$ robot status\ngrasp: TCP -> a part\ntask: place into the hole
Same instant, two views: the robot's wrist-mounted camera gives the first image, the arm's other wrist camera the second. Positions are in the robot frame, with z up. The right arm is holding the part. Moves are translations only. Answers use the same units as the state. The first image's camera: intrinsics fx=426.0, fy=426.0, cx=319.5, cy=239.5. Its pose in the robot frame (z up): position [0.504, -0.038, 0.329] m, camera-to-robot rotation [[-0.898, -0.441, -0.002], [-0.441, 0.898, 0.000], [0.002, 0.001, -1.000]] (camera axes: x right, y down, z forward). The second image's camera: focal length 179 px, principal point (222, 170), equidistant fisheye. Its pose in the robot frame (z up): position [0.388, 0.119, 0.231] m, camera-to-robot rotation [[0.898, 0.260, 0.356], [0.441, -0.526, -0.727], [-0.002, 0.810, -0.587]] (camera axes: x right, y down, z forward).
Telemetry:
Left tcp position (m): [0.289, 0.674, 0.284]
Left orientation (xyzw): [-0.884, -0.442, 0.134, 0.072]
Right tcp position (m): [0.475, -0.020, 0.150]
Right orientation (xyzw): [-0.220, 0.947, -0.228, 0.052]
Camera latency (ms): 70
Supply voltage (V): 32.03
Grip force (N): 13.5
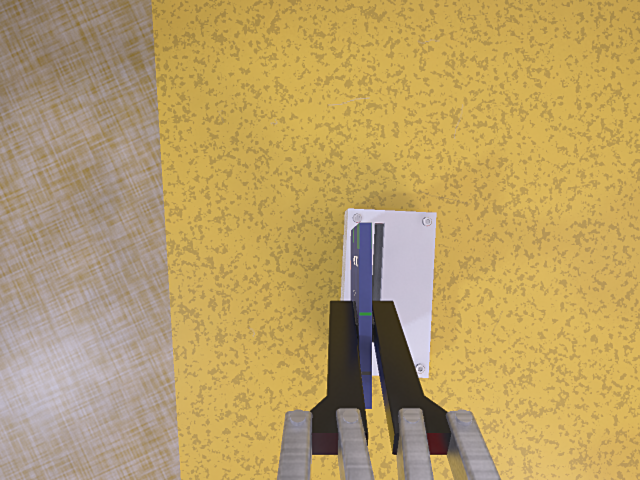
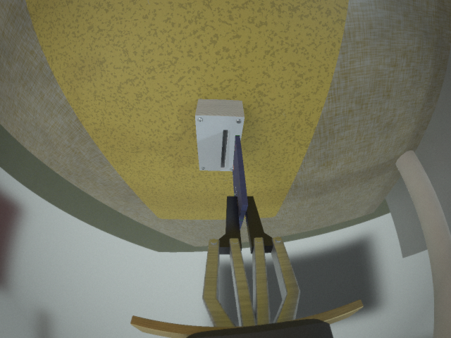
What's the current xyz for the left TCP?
[0.289, 0.674, 0.284]

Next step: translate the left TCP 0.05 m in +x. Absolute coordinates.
[0.339, 0.674, 0.284]
